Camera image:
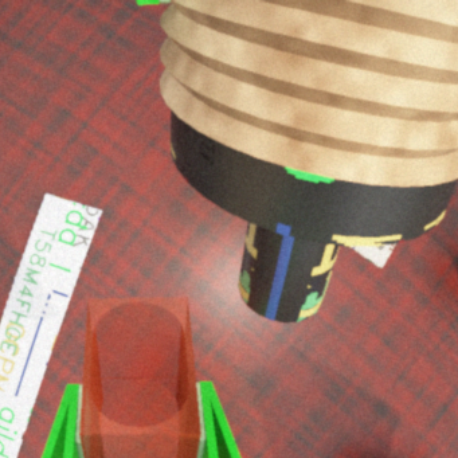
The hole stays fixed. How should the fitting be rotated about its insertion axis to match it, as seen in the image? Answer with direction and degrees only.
counterclockwise 24 degrees
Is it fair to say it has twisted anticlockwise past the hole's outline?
No
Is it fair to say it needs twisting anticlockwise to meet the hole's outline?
Yes
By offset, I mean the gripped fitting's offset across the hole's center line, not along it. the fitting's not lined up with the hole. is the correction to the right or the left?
to the left
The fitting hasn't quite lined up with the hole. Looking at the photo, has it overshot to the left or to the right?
It has overshot to the right.
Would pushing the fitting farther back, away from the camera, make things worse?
Yes
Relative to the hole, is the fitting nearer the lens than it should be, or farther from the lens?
Farther
